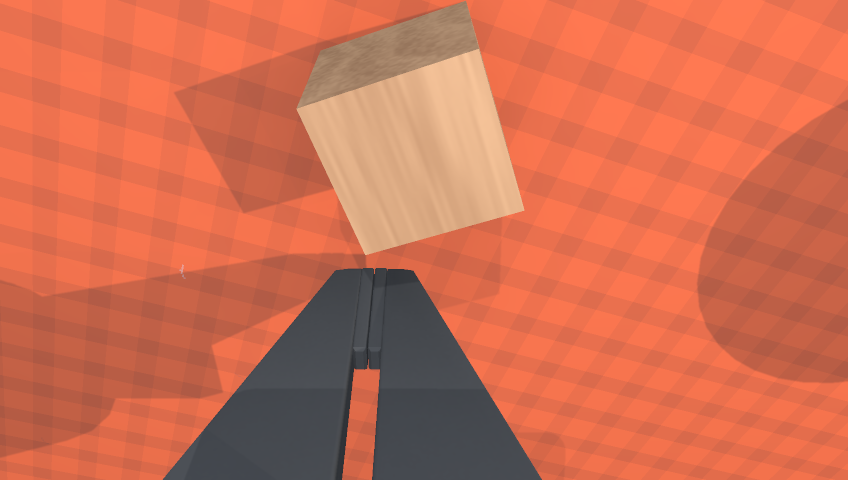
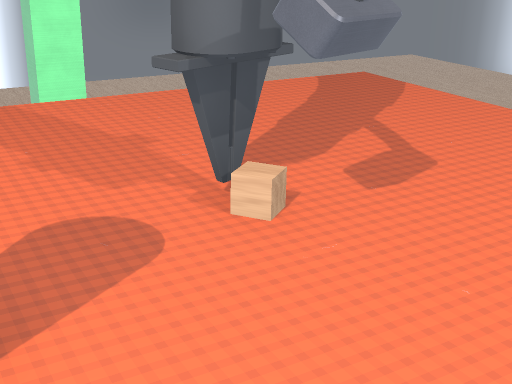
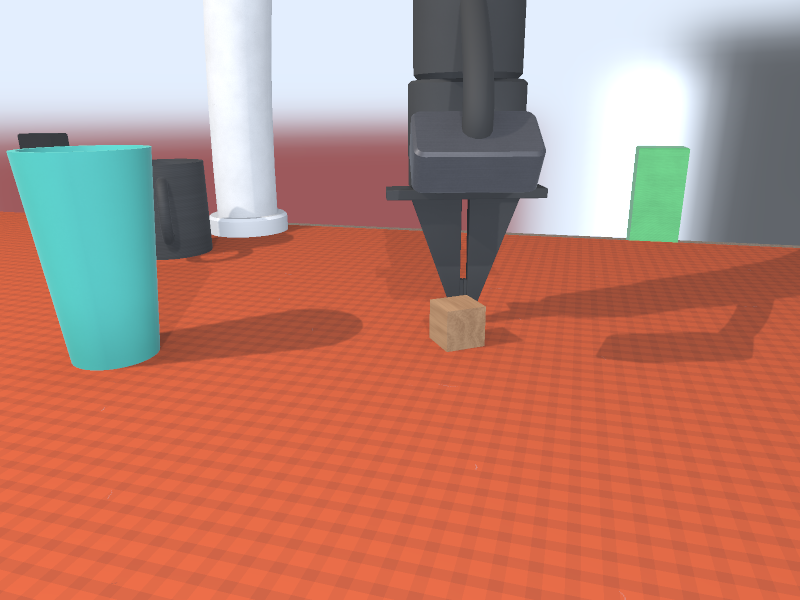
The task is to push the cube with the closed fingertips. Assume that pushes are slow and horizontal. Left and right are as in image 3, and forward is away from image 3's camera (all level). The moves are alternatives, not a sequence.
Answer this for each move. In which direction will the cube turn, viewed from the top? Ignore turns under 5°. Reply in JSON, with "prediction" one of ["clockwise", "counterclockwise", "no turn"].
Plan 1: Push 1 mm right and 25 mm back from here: {"prediction": "clockwise"}
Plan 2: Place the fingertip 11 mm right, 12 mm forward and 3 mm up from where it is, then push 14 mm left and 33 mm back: {"prediction": "no turn"}
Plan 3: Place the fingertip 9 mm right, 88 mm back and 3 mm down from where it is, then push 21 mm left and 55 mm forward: {"prediction": "clockwise"}
